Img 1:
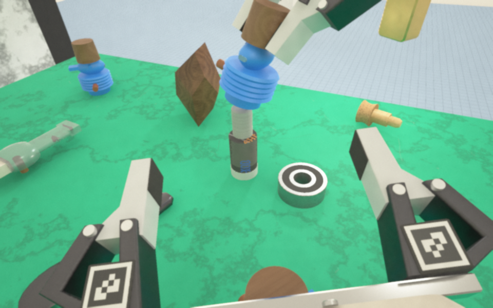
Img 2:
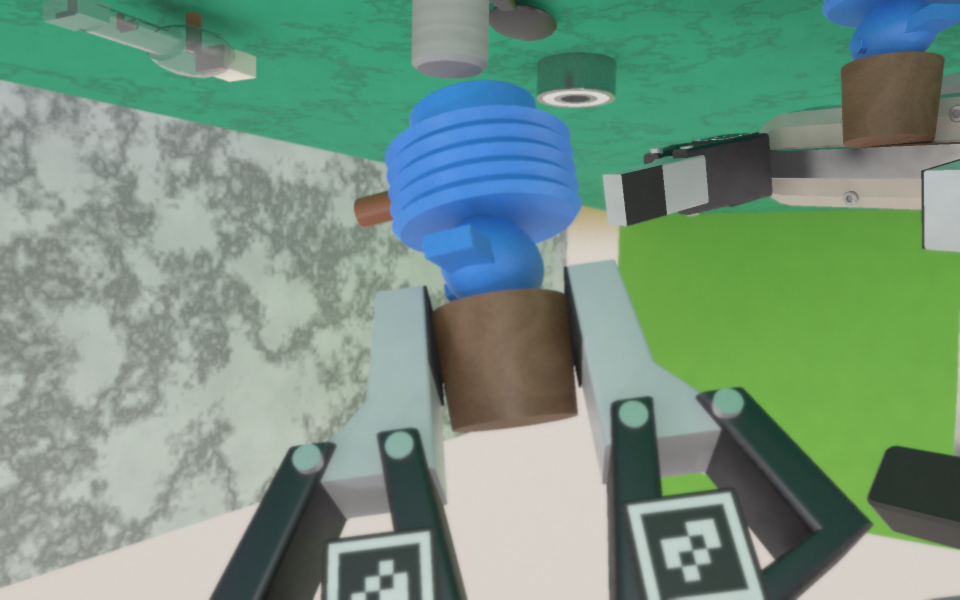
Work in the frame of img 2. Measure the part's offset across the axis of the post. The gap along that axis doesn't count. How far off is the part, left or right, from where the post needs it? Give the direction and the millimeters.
5.1 mm right
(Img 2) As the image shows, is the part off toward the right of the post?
Yes
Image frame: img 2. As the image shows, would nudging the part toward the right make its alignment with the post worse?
Yes
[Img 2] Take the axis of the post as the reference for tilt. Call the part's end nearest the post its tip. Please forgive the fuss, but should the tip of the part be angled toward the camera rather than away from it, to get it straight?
Yes
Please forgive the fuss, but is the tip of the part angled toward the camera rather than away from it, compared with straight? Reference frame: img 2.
No
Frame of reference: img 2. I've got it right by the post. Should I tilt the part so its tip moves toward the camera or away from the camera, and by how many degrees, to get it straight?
Tip toward the camera, 17°
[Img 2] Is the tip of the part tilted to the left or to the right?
The tip is tilted to the left.
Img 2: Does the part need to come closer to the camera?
Yes.
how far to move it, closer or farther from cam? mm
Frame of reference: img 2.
closer, 1.8 mm
